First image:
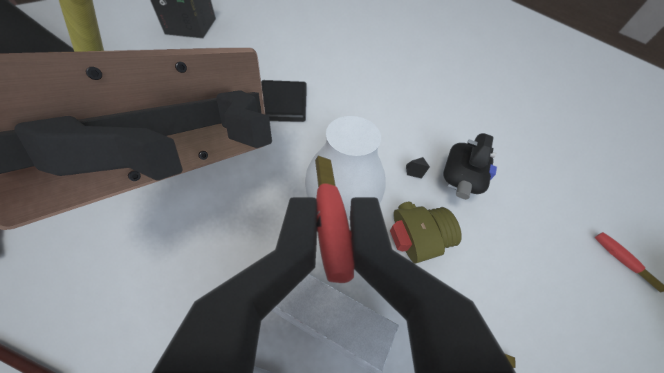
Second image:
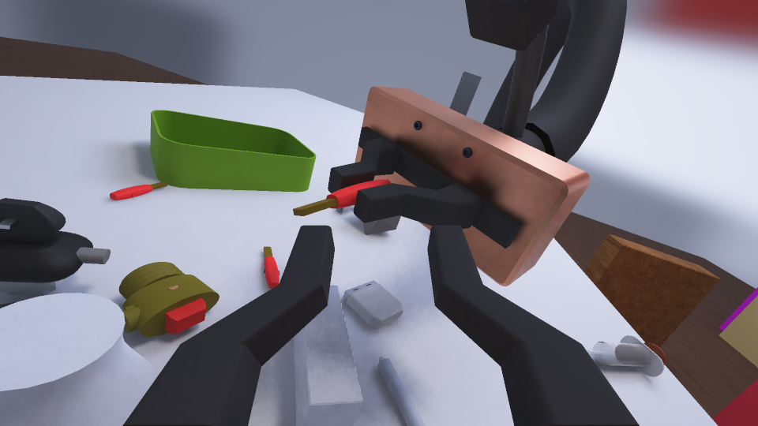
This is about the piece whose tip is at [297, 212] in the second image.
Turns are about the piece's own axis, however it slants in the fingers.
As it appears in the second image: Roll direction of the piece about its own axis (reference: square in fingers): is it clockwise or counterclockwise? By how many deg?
28.6° counterclockwise

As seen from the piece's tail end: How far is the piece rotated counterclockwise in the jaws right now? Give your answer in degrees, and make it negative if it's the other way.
-28.6
